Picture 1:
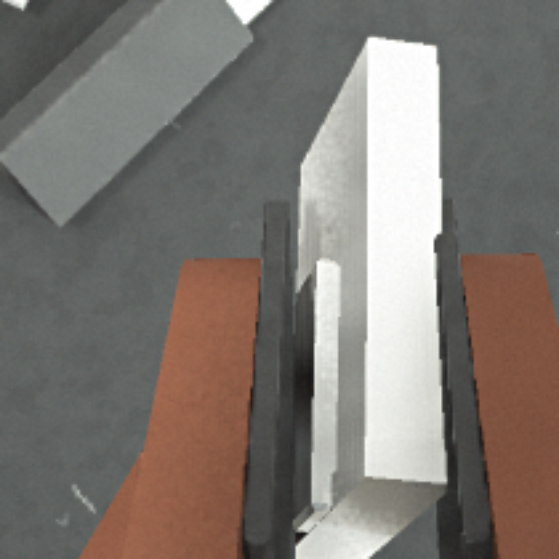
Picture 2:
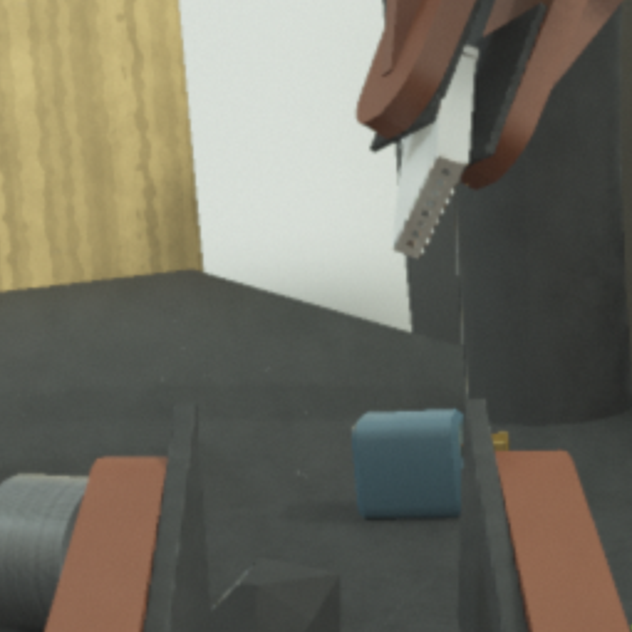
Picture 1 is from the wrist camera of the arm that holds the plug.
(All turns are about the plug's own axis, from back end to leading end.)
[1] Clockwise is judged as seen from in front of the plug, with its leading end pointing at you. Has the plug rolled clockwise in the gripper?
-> no
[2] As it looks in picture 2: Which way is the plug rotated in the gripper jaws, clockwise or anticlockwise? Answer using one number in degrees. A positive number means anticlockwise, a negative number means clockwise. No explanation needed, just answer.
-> 15
